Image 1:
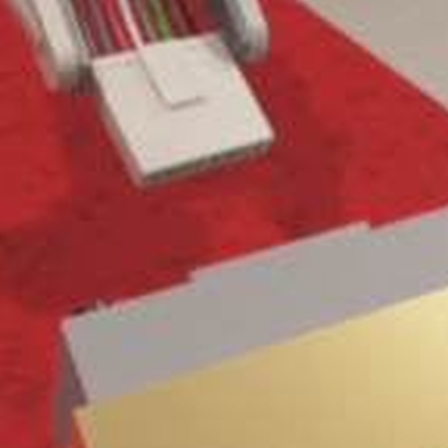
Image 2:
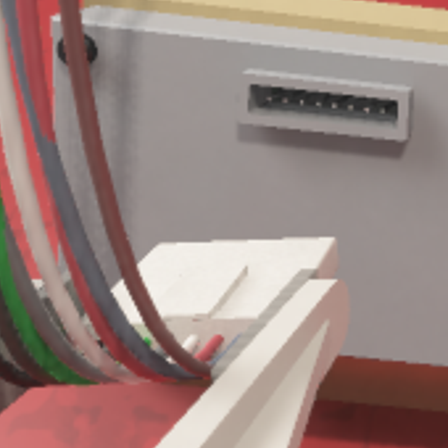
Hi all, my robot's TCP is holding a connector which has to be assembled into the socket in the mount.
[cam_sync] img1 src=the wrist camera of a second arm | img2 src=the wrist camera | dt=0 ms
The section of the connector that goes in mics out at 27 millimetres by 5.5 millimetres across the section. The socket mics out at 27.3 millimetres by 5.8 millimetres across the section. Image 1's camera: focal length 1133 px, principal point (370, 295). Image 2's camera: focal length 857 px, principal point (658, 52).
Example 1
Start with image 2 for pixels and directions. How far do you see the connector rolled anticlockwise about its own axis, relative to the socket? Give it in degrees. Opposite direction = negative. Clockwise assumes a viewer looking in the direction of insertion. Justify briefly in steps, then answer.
Across its leading end, its midline runs from (160, 259) to (338, 252)
Matched to the socket, that would run from (159, 249) to (338, 261)
So it's rolled about 7° anticlockwise
Final answer: 7
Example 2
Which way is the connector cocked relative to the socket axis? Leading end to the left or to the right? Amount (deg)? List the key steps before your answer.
Leading end at (250, 255)
20 mm back along its center line: (194, 325)
If it were straight, that would be at (181, 320)
The difference has a component of 12.3 px to the right
At about 7.43 px/mm, that's 12.3 / 7.43 = 1.7 mm
Its rear end leans asin(1.7 / 20) = 5° that way, so its leading end points to the left
Final answer: Left, 5°
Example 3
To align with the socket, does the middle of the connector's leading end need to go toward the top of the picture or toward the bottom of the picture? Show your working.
Leading end at (250, 255), socket at (323, 107)
Gap along the axis ≈ 26.2 mm
Pushed straight in, it lands at (314, 194)
Its miss has a component of 87.9 px toward the bottom of the picture
Scale that way ≈ 5.17 px/mm
Offset = 87.9 / 5.17 = 17.0 mm
Final answer: Up
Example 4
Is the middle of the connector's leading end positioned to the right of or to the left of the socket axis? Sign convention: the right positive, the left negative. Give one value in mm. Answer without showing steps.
-2.9
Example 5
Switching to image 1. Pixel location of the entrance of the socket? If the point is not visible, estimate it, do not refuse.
(274, 257)
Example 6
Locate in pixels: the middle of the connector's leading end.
(207, 162)
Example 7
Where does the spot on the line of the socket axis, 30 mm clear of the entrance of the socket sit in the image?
(210, 98)
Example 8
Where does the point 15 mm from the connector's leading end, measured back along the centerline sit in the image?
(172, 94)
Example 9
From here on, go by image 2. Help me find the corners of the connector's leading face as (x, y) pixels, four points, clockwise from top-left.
(158, 242), (336, 236), (339, 267), (163, 275)
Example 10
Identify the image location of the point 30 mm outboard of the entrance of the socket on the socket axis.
(246, 160)
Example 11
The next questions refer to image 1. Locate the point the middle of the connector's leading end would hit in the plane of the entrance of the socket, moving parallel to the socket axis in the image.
(259, 291)
